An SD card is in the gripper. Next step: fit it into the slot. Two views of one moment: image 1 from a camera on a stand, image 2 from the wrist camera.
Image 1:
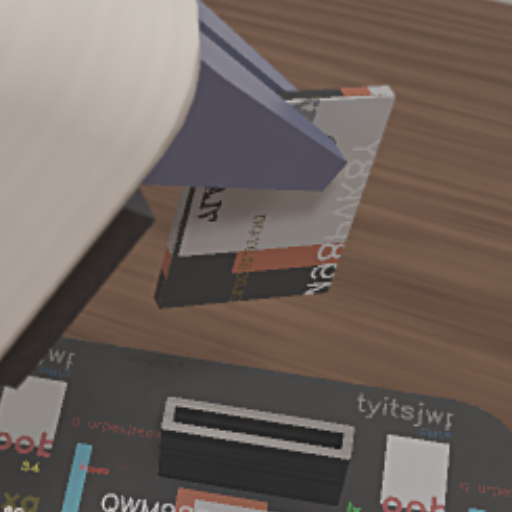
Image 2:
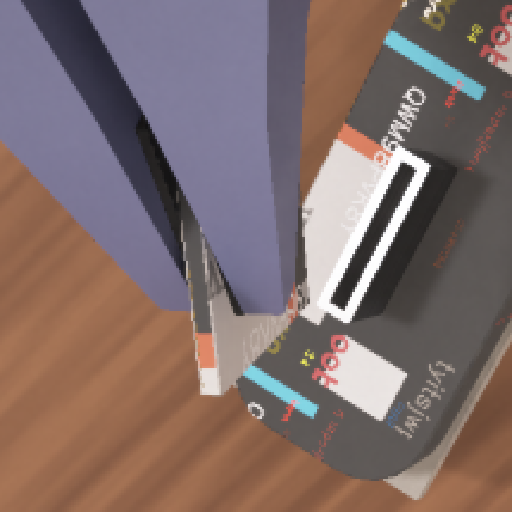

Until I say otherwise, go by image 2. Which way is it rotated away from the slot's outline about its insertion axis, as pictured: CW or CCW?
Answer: CCW
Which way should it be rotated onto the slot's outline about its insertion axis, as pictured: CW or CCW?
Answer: CW
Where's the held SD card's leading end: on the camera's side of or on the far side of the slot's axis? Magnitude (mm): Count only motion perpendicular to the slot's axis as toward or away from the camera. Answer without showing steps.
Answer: Camera's side, 2.6 mm
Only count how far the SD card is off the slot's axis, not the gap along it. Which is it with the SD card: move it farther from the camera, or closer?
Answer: Move it farther from the camera, 2.6 mm.
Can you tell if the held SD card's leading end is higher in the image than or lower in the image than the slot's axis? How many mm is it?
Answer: Higher, 4.1 mm
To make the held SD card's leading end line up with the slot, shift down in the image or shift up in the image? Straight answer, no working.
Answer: Down
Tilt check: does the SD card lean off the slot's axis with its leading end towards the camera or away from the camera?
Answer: Away
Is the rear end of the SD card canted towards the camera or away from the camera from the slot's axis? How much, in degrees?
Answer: Towards, 8 deg
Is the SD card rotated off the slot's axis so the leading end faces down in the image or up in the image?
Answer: Up
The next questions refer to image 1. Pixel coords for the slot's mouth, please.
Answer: [257, 427]
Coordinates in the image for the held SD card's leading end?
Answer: [241, 296]
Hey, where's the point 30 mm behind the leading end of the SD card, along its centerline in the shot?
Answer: [297, 108]
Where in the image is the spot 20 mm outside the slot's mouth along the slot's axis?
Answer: [270, 349]
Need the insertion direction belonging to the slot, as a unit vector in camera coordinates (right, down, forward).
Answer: [0.00, 0.56, 0.83]
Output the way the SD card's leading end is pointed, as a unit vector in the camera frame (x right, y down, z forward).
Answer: [-0.16, 0.71, 0.69]
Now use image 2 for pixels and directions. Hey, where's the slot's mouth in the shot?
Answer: [372, 236]
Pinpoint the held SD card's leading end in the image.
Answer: [294, 208]
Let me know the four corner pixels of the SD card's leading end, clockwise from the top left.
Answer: [277, 108], [294, 109], [309, 302], [293, 302]
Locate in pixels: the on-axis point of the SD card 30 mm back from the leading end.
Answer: [205, 275]
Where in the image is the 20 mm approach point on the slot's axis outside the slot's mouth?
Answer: [315, 240]
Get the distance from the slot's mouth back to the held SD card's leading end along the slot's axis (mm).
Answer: 31.0 mm
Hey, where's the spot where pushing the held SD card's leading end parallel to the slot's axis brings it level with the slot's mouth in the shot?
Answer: [386, 208]
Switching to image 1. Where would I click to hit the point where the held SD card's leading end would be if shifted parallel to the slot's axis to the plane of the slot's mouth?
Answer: [225, 422]
